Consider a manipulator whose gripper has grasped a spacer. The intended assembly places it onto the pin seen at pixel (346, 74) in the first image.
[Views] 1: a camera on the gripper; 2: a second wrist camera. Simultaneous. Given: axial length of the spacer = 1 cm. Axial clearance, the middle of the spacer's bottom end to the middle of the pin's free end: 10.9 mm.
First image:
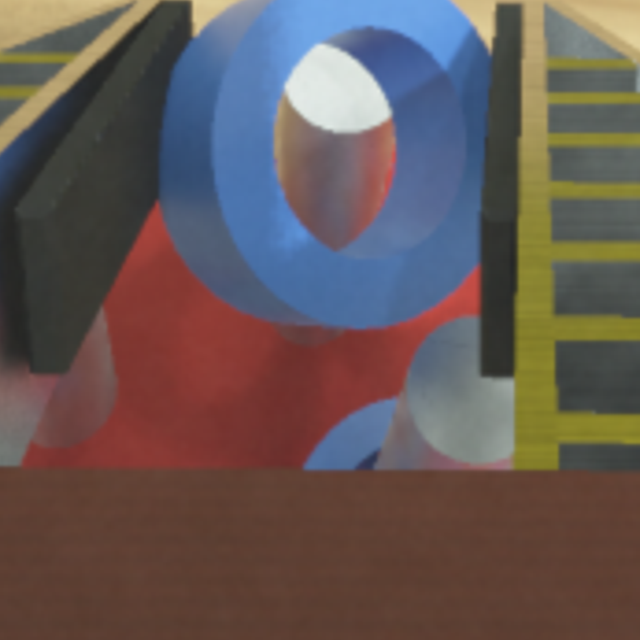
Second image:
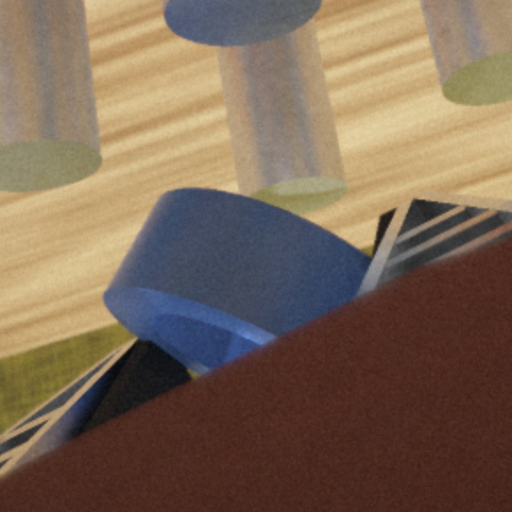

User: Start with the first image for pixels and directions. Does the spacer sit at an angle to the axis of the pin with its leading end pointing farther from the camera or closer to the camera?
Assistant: Farther
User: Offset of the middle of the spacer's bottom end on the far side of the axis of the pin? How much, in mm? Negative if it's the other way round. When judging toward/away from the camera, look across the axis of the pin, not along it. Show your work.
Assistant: The first image: leading end at (307, 148), pin at (346, 74)
The second image: leading end at (285, 263), pin at (295, 198)
Let g be the gap along the axis, d the offset away from the first image's camera, and s the offset to the right in the first image
s ≈ -2.5 mm
In the first image it looks -6.3 mm out along the axis: 0.48 g + 0.88 d + 0.02 s = -6.3
In the second image it looks 5.9 mm out along the axis: 0.94 g + 0.32 d + 0.11 s = 5.9
Solving: g = 11.0 mm, d = -13.1 mm
So: -13.1
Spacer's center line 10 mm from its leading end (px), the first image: (373, 140)
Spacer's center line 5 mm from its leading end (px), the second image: (263, 309)
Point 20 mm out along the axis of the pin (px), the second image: (327, 378)
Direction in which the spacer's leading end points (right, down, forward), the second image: [0.35, -0.80, 0.48]
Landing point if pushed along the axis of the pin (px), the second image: (267, 158)
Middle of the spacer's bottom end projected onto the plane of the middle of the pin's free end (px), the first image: (300, 203)
